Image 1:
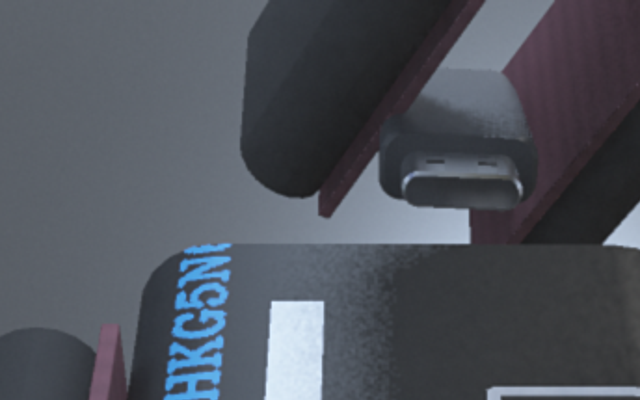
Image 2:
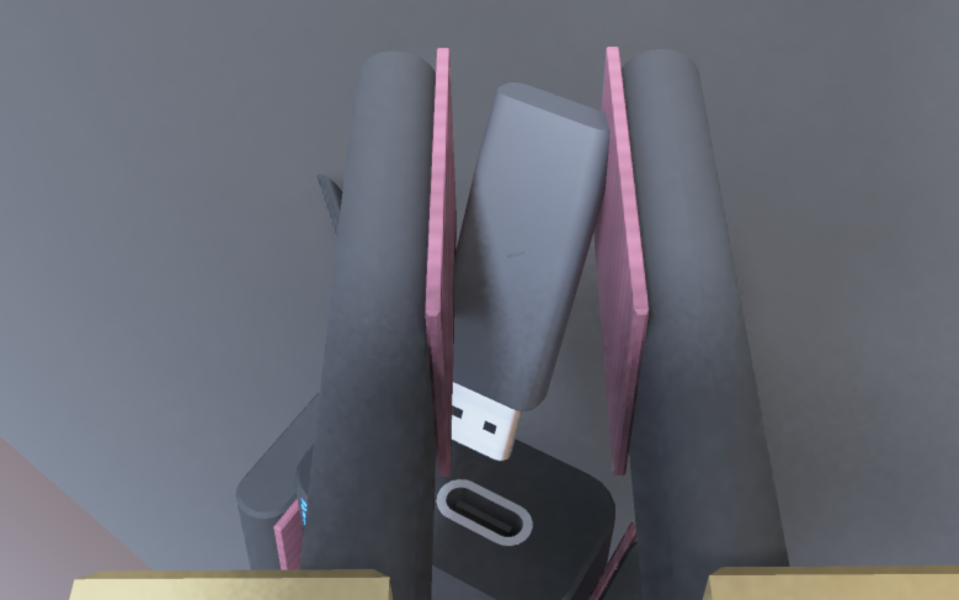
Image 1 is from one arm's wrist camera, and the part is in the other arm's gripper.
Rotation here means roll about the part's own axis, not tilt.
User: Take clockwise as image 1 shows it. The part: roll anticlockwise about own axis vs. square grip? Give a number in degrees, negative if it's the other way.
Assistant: 25

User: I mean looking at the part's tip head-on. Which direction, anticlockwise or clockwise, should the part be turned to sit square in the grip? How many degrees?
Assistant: 25° clockwise
